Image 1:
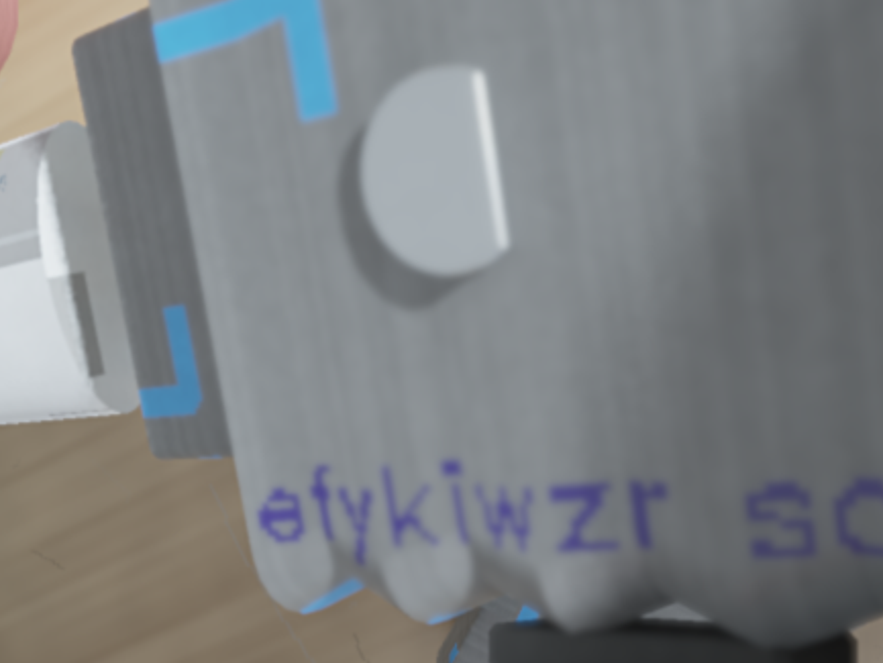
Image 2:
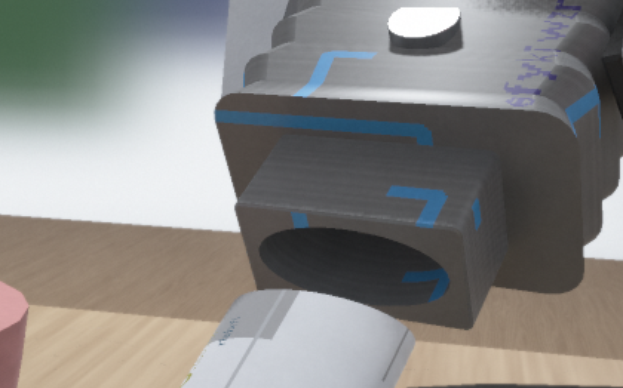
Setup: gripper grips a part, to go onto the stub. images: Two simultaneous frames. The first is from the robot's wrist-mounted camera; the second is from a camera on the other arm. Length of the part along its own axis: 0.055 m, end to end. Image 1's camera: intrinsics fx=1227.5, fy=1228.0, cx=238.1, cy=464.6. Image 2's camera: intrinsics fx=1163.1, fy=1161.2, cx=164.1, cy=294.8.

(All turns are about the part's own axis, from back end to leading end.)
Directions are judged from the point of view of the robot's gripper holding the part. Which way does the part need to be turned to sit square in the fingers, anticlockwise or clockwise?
clockwise
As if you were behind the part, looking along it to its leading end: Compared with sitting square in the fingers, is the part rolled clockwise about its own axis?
no
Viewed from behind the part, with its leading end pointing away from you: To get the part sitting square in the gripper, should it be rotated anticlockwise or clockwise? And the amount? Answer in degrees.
15.2° clockwise
